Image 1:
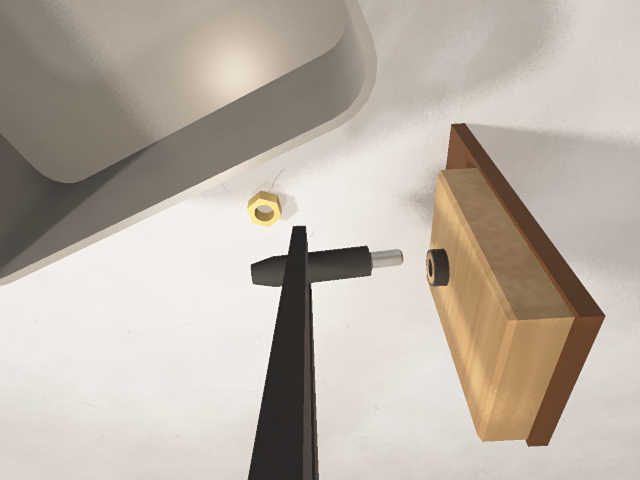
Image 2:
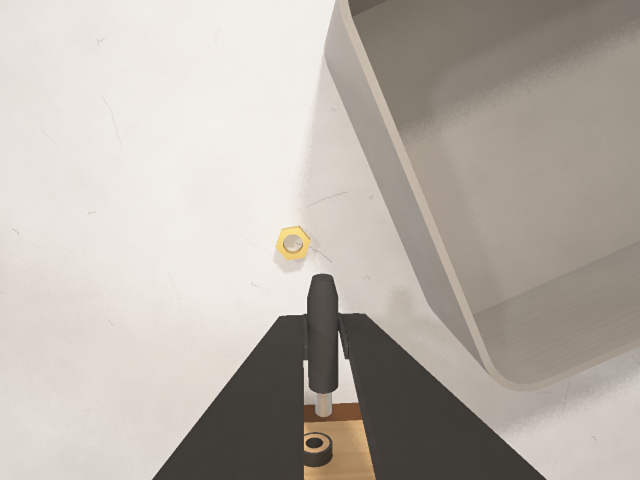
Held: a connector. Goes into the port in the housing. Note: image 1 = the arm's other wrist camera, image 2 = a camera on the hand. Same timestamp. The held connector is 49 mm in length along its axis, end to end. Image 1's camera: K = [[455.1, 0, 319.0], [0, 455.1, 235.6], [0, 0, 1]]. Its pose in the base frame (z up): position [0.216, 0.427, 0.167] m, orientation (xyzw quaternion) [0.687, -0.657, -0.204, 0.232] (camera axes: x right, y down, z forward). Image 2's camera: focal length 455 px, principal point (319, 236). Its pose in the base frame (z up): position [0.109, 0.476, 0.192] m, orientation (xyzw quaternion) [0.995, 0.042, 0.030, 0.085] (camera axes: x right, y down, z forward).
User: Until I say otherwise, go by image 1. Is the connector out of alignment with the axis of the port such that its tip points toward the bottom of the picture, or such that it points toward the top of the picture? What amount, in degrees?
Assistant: 3.3 deg up

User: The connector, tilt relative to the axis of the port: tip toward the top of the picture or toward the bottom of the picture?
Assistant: up

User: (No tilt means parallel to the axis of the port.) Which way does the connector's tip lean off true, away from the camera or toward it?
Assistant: Away

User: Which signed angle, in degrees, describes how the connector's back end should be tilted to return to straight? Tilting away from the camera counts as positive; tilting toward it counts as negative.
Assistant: +4.2°

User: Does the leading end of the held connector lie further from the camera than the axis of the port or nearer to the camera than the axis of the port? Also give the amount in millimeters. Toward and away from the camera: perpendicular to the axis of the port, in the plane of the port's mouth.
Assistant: 0.4 mm nearer
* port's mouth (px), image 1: (430, 267)
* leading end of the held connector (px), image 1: (401, 256)
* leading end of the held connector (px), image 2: (323, 413)
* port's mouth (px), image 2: (314, 442)
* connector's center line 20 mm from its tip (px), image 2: (323, 360)
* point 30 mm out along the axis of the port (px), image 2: (312, 358)
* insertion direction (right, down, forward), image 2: [0.02, 0.98, 0.17]
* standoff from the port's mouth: 9.0 mm
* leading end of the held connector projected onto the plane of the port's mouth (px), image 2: (324, 438)
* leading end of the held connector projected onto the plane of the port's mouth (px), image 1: (429, 255)

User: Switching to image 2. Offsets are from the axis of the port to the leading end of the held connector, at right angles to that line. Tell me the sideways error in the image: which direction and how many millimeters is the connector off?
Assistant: Right, 3.3 mm
